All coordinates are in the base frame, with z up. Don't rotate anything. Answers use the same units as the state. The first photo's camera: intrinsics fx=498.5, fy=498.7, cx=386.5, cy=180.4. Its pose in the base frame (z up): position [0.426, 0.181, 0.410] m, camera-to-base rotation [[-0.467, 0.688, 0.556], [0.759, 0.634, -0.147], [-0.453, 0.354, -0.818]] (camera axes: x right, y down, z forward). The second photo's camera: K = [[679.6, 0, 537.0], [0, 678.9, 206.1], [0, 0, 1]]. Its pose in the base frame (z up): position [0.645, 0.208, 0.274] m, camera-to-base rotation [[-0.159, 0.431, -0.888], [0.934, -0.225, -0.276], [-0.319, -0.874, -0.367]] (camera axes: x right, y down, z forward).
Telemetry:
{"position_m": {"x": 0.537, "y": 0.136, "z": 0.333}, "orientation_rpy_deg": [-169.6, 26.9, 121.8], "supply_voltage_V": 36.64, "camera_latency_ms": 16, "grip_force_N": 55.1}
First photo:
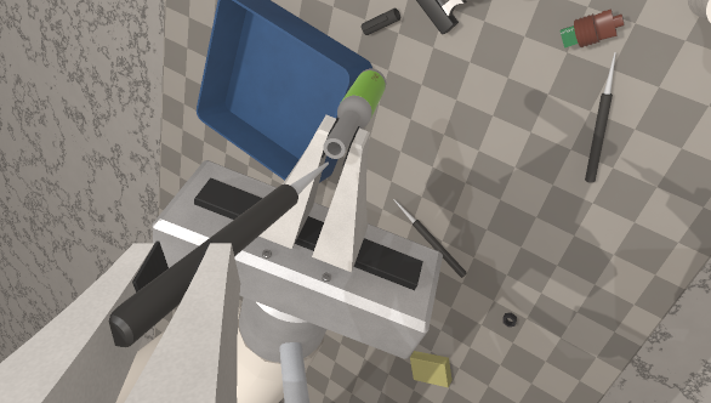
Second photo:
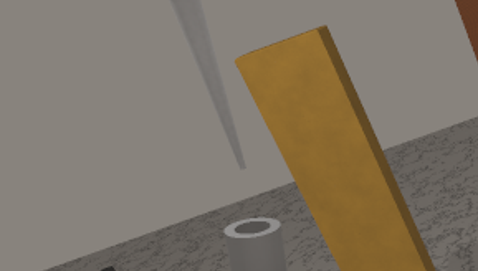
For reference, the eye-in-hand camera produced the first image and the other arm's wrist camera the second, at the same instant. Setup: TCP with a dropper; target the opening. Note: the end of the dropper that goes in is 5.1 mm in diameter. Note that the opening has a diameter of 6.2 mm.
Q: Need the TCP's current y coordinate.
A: 0.136 m

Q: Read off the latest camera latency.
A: 16 ms

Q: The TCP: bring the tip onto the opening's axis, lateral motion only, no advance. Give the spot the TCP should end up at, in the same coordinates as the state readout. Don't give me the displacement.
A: {"x": 0.536, "y": 0.135, "z": 0.333}
